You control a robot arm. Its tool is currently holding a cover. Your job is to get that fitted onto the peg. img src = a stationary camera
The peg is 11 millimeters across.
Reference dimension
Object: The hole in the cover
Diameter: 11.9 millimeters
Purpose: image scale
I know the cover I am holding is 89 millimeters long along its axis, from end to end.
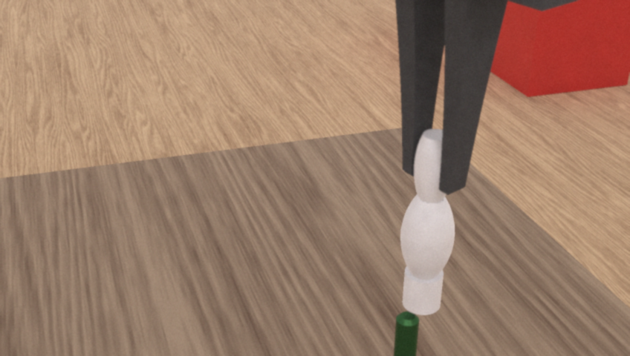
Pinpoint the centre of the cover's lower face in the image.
(421, 303)

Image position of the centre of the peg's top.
(407, 315)

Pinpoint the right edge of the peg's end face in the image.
(415, 316)

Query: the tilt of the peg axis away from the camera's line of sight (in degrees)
54°

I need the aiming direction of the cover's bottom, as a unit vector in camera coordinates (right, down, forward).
[-0.01, 0.88, 0.48]

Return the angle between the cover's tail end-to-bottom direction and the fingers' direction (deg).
0°

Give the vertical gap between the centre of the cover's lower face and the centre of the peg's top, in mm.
4 mm

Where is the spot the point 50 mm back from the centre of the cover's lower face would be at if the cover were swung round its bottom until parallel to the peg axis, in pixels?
(428, 212)

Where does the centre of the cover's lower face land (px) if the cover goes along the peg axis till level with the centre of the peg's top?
(420, 311)

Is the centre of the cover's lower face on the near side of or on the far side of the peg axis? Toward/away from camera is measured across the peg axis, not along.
Far side

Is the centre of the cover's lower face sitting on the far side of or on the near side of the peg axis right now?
Far side

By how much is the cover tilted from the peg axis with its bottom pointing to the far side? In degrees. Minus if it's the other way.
+2

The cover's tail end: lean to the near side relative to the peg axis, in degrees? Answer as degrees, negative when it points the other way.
+2

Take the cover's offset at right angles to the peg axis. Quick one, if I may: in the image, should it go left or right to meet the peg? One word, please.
left

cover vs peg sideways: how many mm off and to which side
6 mm, right
